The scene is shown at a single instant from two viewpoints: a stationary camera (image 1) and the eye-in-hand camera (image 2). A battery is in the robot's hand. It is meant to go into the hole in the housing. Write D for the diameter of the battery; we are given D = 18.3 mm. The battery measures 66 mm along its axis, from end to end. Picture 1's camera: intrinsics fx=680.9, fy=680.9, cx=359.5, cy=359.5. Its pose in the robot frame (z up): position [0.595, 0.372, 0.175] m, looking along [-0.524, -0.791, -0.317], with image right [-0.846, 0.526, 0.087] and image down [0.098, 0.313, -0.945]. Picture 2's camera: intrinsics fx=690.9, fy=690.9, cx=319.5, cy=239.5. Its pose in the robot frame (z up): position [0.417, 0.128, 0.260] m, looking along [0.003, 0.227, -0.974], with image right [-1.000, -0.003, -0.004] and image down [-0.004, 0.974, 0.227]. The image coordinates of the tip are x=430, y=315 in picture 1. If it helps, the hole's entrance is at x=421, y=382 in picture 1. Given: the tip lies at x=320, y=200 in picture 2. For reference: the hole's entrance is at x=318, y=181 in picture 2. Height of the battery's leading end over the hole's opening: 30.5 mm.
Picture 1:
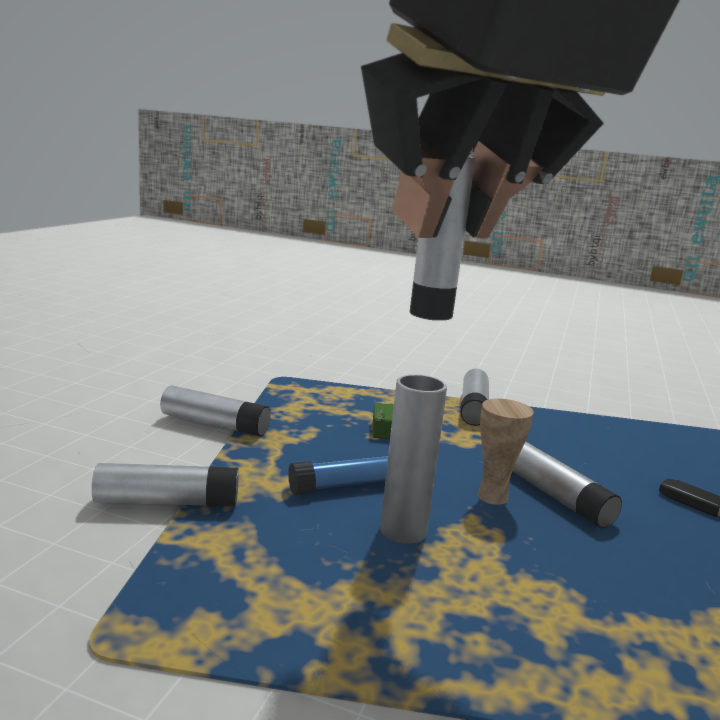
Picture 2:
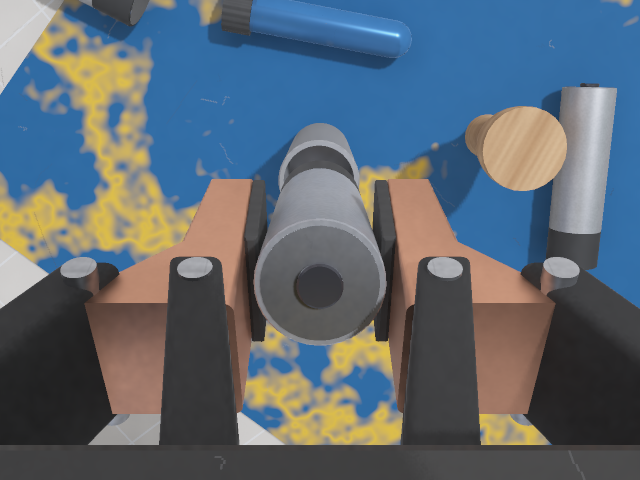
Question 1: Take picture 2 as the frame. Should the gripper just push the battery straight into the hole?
Yes. It's lined up and straight, so guide it straight in.
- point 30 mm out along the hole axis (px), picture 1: x=430, y=316
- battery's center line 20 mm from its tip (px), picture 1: x=437, y=268
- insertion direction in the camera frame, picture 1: [-0.09, 0.94, 0.32]
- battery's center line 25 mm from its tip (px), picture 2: x=320, y=223
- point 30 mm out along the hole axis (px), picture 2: x=318, y=199
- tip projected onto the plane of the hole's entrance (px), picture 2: x=320, y=180
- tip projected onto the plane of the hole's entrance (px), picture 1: x=422, y=382
